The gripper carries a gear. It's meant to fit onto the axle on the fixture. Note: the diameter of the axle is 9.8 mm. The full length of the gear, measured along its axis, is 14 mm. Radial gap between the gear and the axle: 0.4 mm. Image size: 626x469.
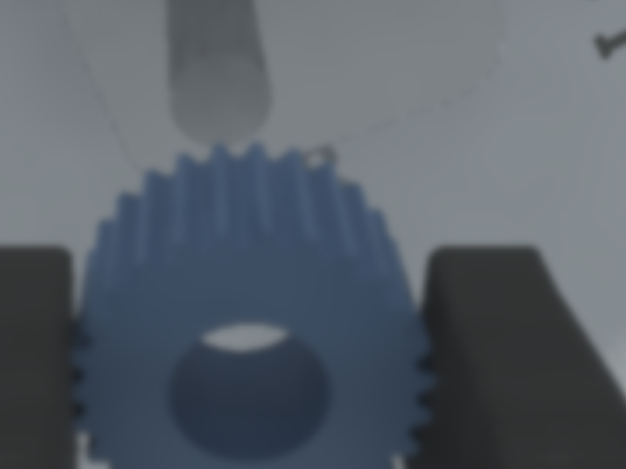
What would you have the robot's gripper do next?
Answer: Tilt the gear's back end 5.3° away from the viewer, pivoting on its leading end. Move the gear 0.9 mm toward the viewer. Then guide it straight on.
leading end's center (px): (241, 288)
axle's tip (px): (220, 102)
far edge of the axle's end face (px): (225, 147)
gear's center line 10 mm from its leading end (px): (246, 359)
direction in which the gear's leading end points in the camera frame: [0.04, -0.45, 0.89]
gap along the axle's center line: 30.4 mm
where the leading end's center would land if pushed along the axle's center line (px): (221, 111)
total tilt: 5.4°
